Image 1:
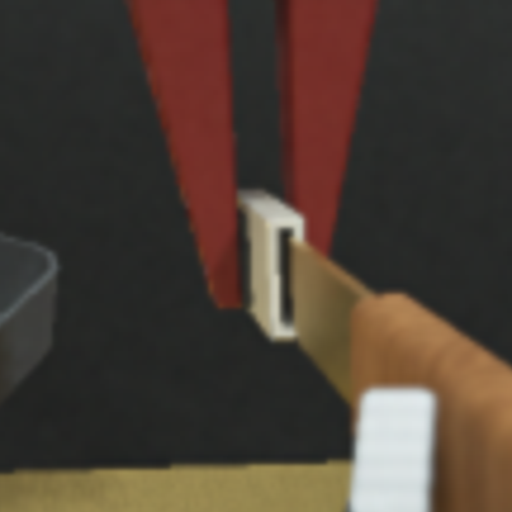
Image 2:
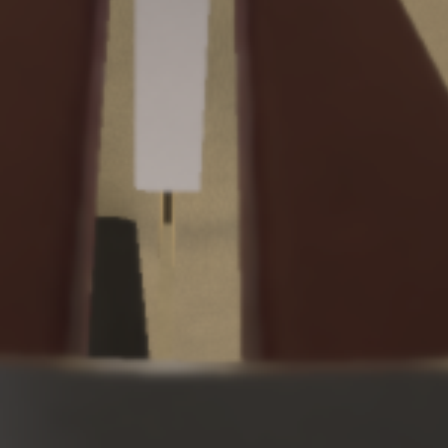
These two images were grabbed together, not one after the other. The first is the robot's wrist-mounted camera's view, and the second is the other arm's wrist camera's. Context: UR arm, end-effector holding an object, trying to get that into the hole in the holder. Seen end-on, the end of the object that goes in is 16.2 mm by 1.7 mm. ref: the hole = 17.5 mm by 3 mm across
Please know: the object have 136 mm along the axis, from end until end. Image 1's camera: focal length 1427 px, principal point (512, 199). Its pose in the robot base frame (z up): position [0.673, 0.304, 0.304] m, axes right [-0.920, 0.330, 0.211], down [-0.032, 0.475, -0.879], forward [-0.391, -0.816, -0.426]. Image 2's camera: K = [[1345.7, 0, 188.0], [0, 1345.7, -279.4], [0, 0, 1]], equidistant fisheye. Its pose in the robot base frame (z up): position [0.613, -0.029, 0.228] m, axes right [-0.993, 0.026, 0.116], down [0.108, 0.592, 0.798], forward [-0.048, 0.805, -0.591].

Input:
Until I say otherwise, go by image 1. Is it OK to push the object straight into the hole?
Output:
Yes. It's lined up and straight, so slide it straight in.
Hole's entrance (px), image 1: (287, 278)
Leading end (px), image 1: (294, 286)
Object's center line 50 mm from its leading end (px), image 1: (354, 344)
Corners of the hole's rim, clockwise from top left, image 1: (276, 228), (294, 227), (299, 328), (281, 330)
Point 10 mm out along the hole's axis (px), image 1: (296, 287)
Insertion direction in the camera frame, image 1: [-0.30, -0.09, 0.95]
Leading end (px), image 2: (168, 166)
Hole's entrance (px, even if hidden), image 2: (169, 116)
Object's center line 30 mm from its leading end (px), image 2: (165, 322)
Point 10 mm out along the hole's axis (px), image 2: (168, 179)
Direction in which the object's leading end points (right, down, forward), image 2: [0.02, -0.86, -0.51]
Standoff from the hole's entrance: 7.9 mm
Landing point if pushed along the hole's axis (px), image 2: (169, 116)
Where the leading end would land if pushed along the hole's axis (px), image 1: (287, 279)
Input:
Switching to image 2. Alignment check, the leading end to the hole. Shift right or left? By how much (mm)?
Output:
0.0 mm
